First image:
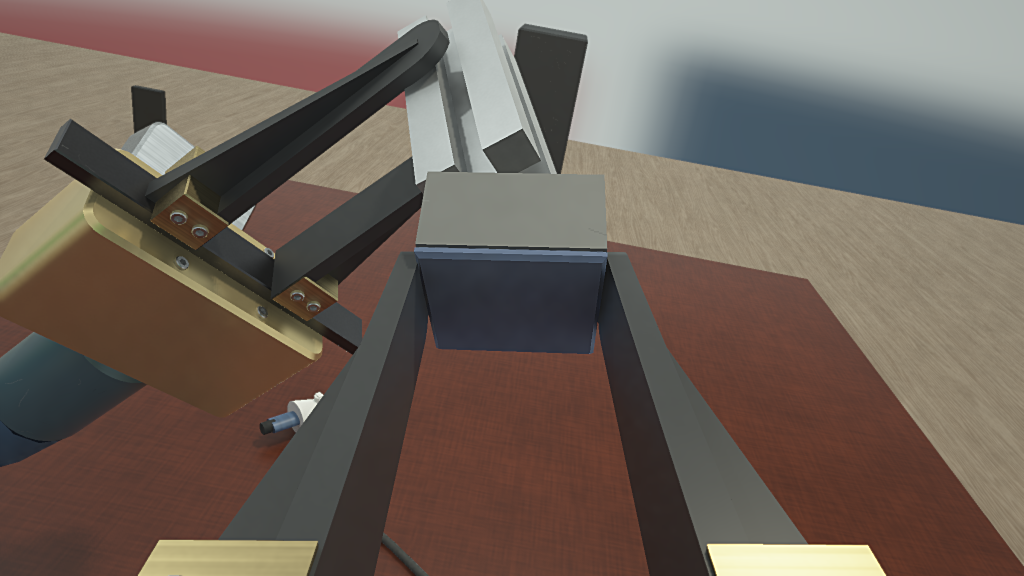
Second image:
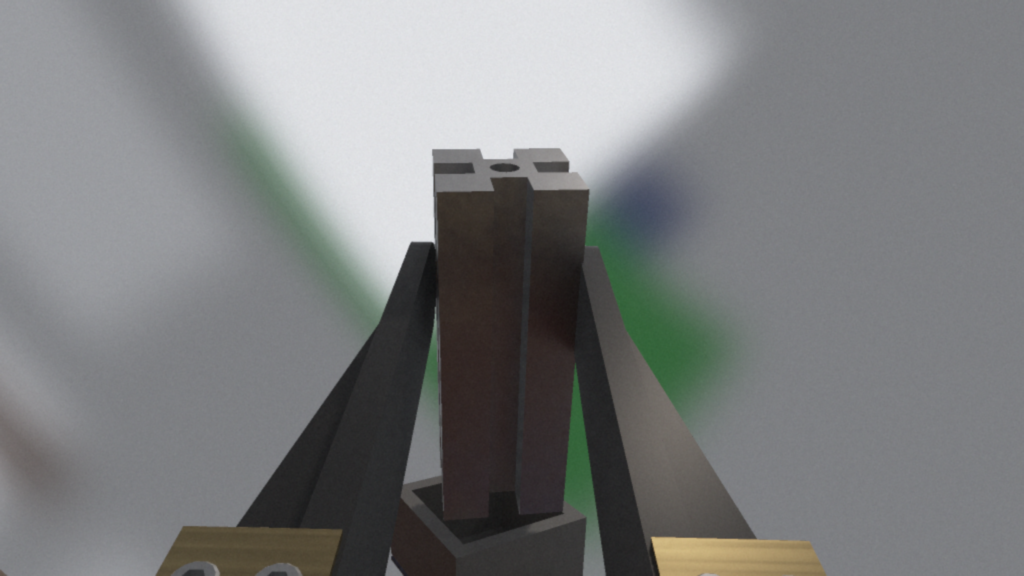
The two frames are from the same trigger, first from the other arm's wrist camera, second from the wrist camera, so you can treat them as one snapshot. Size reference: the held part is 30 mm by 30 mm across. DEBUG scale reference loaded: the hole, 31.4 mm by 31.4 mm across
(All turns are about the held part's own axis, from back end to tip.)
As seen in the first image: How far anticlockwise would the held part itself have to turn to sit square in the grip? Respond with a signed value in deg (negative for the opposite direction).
+8

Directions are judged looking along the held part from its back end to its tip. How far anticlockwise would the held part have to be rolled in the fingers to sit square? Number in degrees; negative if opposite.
-8
